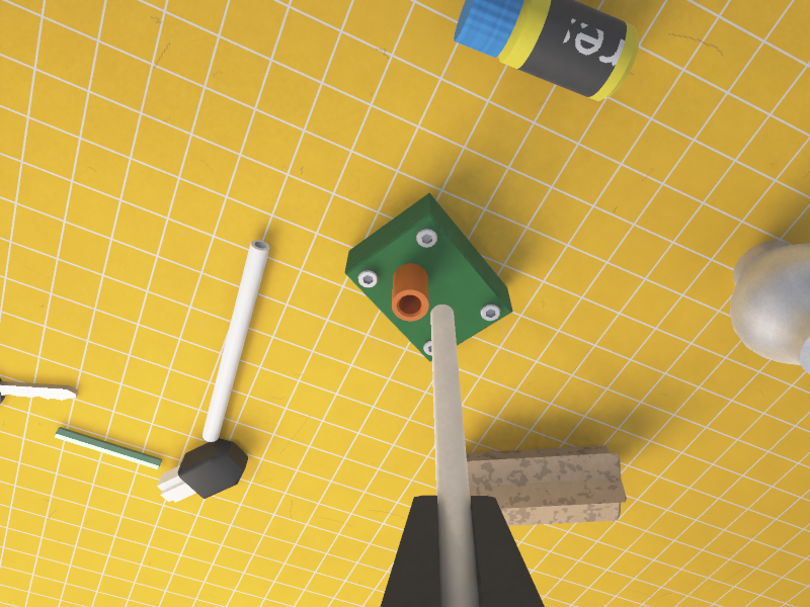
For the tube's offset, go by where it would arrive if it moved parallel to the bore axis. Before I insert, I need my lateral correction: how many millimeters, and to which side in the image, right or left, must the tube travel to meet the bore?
9.3 mm, left
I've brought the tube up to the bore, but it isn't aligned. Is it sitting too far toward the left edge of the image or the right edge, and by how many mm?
The right edge, 9.3 mm
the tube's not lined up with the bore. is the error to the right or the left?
to the right
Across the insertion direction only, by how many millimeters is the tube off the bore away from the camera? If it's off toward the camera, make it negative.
-2.0 mm
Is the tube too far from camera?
No
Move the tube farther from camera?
Yes
